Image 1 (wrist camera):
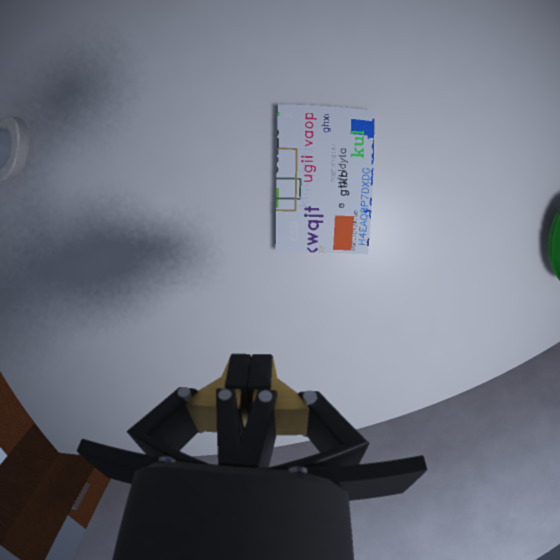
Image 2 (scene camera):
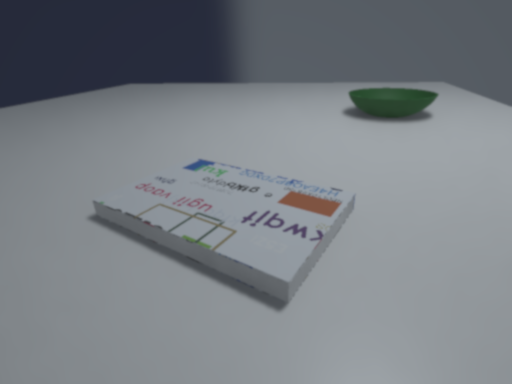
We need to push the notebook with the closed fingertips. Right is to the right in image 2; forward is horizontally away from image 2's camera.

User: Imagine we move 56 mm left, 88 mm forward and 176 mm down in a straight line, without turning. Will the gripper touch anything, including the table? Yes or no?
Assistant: Yes
